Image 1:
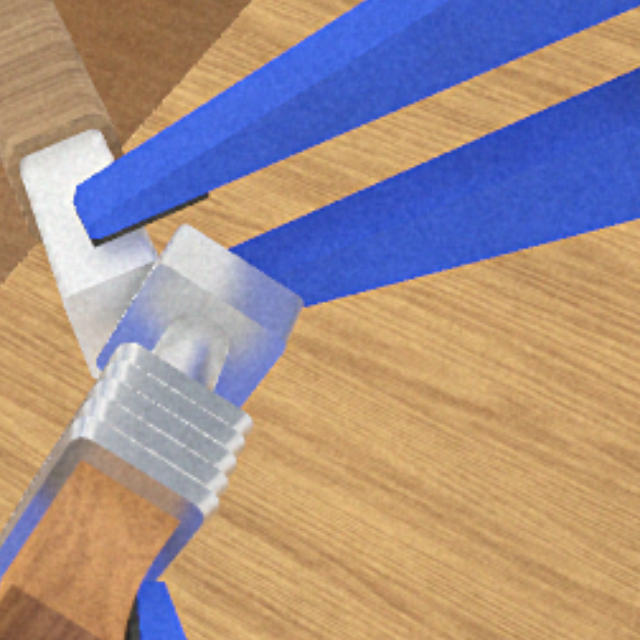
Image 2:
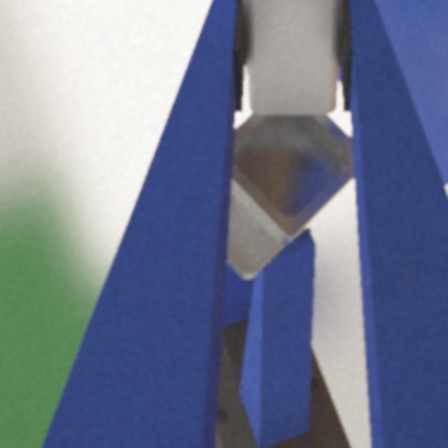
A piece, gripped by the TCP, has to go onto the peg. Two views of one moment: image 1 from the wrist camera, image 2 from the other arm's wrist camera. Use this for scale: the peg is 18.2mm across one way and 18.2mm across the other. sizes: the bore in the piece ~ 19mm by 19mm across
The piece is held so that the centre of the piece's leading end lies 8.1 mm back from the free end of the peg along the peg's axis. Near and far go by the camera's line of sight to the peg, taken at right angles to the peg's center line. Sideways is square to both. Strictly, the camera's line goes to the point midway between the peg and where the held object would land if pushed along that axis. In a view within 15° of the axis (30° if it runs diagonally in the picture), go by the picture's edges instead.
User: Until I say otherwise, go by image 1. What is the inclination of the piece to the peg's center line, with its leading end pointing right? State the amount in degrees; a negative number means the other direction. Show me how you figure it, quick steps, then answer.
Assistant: Leading end at (209, 312)
50 mm back along its center line: (116, 492)
If it were straight, that would be at (292, 480)
The difference has a component of 165.1 px left
At about 7.09 px/mm, that's 165.1 / 7.09 = 23.3 mm
Its tail end leans asin(23.3 / 50) = 28° that way, so its leading end points right
Answer: 28
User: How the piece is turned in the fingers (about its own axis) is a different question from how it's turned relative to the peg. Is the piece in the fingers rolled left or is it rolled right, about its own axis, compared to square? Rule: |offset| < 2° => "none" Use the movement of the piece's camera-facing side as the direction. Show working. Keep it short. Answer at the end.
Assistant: Across its leading end, its midline runs from (148, 274) to (269, 351)
Square in the fingers, that would run from (140, 298) to (279, 327)
So it's rolled about 25° right
Answer: Right
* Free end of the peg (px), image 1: (127, 322)
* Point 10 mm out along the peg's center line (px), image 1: (138, 350)
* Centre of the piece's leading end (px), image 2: (290, 156)
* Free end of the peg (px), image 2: (292, 82)
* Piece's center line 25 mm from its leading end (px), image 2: (280, 177)
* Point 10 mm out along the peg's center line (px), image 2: (292, 114)
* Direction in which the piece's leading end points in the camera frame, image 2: [0.09, -0.32, -0.94]
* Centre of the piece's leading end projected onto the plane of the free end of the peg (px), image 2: (290, 129)
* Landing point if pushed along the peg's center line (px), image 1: (198, 290)
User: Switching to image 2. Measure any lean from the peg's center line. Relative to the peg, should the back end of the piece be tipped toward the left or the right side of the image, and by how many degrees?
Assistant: Toward the right side, 5 degrees
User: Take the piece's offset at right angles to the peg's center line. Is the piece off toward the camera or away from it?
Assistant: toward
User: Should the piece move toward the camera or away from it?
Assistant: away
